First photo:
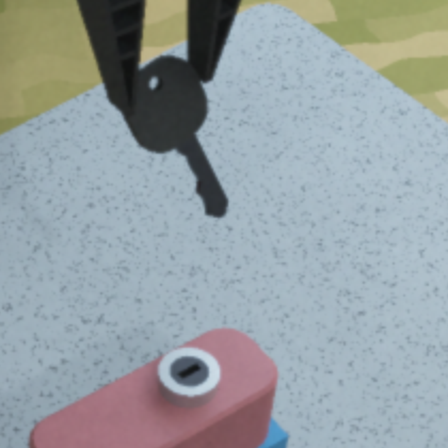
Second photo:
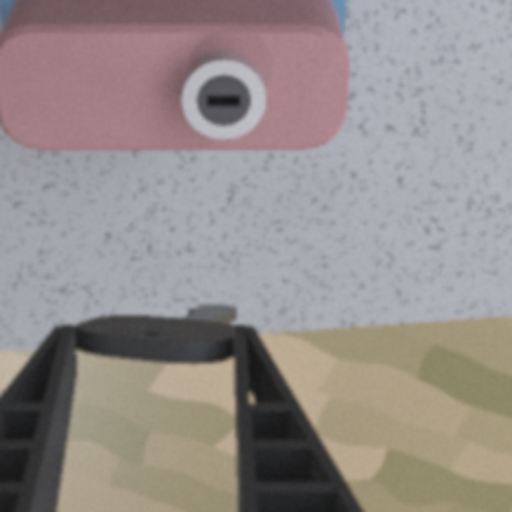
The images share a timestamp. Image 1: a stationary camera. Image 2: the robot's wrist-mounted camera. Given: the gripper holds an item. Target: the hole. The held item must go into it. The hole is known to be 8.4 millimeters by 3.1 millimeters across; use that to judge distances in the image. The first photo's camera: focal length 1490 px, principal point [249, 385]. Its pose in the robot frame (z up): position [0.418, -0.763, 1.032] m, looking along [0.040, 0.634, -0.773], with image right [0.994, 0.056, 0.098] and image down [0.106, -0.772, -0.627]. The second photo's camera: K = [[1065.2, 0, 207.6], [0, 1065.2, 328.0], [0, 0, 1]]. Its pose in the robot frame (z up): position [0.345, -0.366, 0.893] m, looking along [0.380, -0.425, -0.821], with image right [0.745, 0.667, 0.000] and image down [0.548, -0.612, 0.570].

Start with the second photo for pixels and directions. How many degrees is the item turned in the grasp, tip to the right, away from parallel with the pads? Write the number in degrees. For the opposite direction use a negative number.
15
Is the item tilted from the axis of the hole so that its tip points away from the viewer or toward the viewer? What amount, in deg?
Away, 28°
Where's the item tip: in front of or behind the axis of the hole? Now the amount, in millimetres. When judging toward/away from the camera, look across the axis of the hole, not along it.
Behind, 8 mm
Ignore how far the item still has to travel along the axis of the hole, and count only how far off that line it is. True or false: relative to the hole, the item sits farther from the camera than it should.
True
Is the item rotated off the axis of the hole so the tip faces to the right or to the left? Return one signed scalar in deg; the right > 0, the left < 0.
14
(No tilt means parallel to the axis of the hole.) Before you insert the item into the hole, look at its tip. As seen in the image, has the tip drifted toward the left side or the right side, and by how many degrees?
The right side, 14 degrees
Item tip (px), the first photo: [221, 215]
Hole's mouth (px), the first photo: [189, 371]
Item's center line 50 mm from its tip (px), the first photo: [148, 72]
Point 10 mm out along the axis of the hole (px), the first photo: [191, 352]
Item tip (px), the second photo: [221, 310]
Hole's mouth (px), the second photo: [223, 100]
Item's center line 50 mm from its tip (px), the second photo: [138, 347]
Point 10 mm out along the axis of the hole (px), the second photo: [224, 117]
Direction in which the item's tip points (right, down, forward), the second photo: [0.25, -0.12, 0.96]
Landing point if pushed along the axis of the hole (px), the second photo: [217, 131]
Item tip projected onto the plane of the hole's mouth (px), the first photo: [200, 388]
